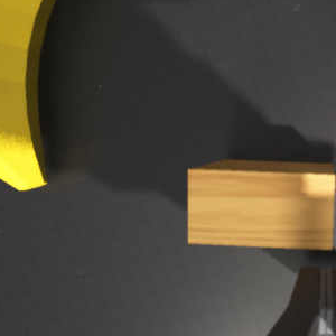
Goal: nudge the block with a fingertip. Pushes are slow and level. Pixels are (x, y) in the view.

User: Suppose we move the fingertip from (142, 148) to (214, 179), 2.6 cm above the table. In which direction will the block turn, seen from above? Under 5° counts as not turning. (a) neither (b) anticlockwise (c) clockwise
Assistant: a
